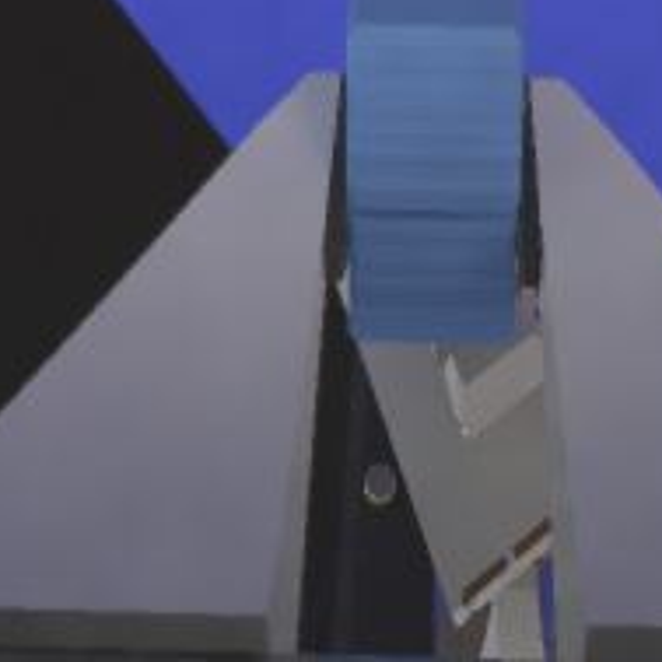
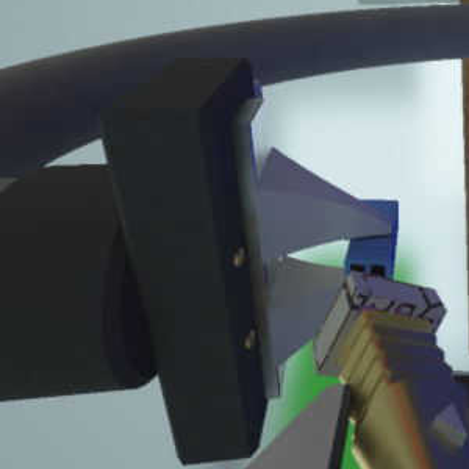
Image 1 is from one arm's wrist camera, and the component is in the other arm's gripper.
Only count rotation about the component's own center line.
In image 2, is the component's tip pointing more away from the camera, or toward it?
away
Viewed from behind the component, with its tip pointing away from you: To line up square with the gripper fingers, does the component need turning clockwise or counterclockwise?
counterclockwise
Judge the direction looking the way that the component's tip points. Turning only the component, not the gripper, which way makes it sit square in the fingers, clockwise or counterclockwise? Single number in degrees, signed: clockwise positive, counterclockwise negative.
-27.1
